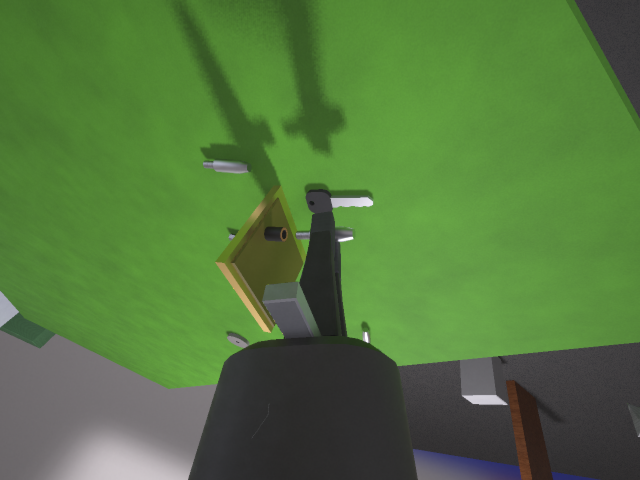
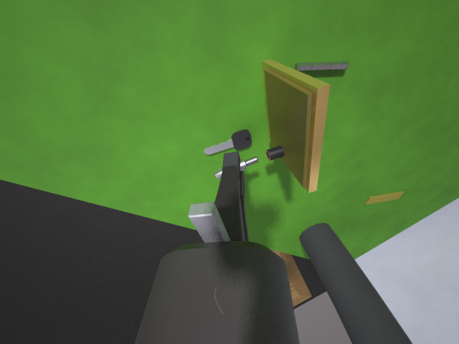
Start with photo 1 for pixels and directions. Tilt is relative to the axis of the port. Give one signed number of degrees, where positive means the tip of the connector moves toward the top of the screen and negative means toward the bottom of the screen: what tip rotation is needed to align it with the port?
4

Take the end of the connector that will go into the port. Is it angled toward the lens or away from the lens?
Away from the lens
